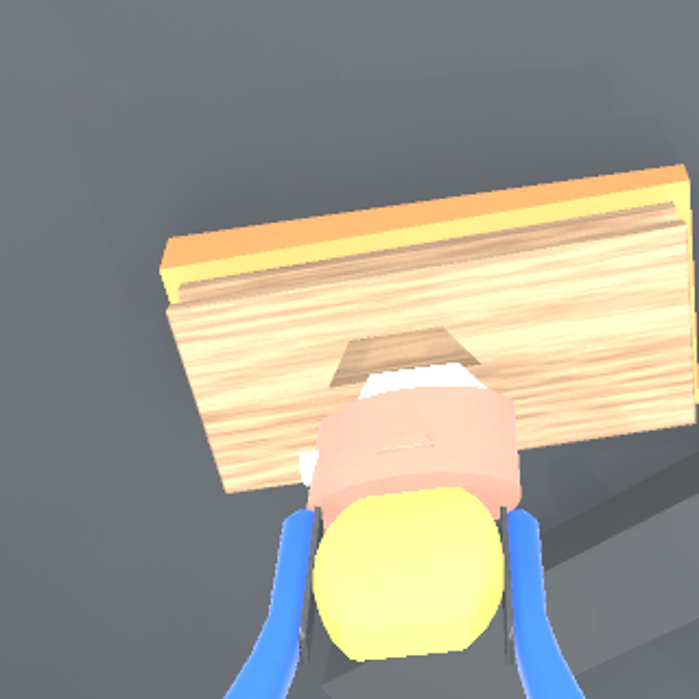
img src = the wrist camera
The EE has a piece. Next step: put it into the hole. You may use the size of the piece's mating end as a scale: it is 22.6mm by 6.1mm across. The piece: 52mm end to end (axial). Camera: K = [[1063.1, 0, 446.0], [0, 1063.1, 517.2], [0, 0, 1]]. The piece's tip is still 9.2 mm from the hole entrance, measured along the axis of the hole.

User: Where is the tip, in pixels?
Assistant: [418, 383]
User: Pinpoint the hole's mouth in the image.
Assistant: [399, 355]
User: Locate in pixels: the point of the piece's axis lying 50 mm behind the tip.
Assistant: [406, 625]
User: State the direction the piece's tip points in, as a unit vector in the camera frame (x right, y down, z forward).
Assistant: [0.01, -0.67, 0.74]
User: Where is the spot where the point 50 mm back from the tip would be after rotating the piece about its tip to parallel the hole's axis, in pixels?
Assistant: [411, 574]
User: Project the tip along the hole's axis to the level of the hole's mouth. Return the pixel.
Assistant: [418, 359]
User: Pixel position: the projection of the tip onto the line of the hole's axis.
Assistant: [398, 379]
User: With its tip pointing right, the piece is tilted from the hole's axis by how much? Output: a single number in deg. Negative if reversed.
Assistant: 0
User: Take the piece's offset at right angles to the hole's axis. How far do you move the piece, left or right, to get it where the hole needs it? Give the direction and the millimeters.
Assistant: 3.1 mm left
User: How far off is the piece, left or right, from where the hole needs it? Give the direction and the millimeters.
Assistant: 3.1 mm right
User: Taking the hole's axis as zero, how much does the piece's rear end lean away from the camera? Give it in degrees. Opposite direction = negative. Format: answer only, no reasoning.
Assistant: 9
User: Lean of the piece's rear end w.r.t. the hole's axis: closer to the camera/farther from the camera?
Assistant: Farther
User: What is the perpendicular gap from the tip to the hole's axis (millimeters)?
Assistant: 3.1 mm
